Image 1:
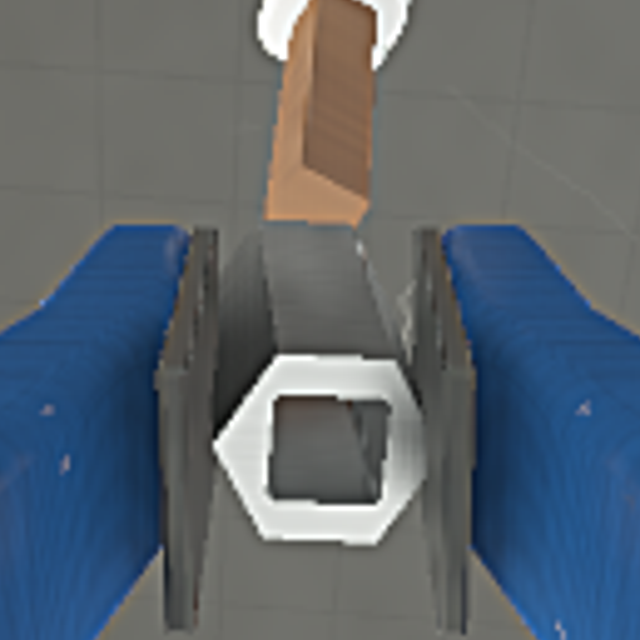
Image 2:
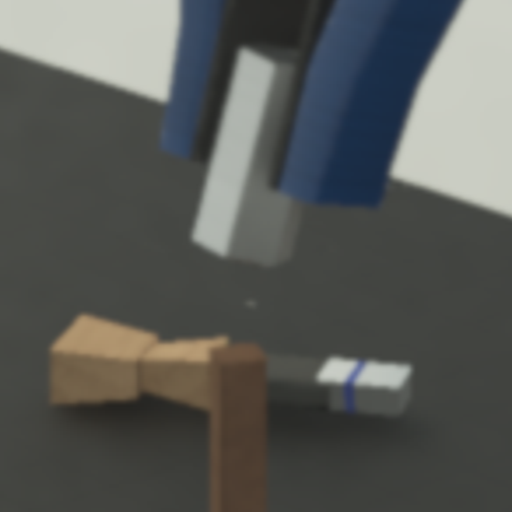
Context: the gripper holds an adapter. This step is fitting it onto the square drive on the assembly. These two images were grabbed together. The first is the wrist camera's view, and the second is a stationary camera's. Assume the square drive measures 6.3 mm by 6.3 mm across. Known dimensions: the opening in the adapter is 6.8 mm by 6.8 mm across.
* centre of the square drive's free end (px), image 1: (315, 214)
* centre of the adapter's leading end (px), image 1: (297, 297)
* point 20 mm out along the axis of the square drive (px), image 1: (302, 361)
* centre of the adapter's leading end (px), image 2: (240, 250)
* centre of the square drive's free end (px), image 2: (238, 353)
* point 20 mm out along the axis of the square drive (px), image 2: (238, 207)
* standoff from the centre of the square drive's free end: 13.7 mm
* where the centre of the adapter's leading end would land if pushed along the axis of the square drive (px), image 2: (240, 349)
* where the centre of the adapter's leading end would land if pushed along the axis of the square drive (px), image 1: (307, 201)
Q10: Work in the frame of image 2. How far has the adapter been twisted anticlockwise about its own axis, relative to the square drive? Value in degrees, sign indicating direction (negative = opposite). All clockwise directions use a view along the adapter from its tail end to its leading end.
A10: 25
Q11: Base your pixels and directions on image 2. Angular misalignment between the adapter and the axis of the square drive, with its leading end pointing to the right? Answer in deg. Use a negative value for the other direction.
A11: -14
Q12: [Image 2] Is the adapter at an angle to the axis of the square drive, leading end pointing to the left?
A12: yes
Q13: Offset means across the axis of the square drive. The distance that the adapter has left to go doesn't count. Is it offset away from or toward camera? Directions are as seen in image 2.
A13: Away
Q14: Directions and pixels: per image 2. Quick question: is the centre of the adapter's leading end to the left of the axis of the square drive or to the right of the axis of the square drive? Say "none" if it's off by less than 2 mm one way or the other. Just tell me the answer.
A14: none
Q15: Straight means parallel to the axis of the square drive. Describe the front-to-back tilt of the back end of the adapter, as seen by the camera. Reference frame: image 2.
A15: Leaning away from the camera
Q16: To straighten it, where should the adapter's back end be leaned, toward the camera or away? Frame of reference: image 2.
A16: It should be leaned toward the camera.
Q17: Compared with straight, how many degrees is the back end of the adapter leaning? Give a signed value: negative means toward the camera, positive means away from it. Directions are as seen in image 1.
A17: -14°
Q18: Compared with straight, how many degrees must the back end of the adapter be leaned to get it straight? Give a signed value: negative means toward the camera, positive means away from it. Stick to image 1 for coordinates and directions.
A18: +14°
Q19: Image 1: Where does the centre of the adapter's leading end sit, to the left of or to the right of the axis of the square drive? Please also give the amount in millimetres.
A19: left, 0.7 mm
